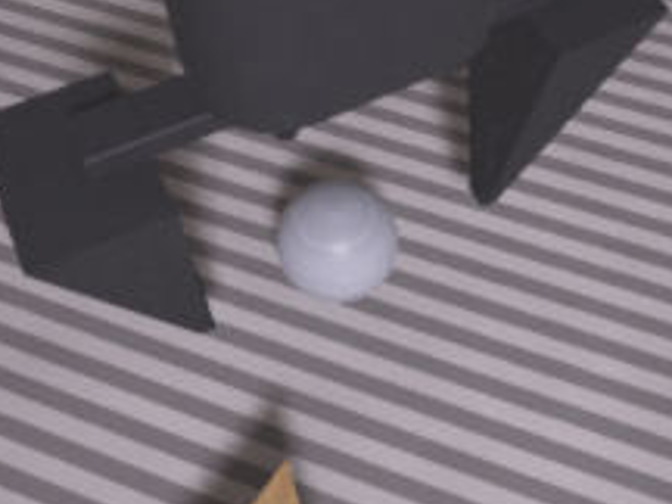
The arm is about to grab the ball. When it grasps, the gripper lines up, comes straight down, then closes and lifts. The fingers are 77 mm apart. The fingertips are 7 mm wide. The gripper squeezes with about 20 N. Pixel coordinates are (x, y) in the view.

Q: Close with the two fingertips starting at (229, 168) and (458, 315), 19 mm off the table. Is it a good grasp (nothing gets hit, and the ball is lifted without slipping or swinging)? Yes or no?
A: Yes
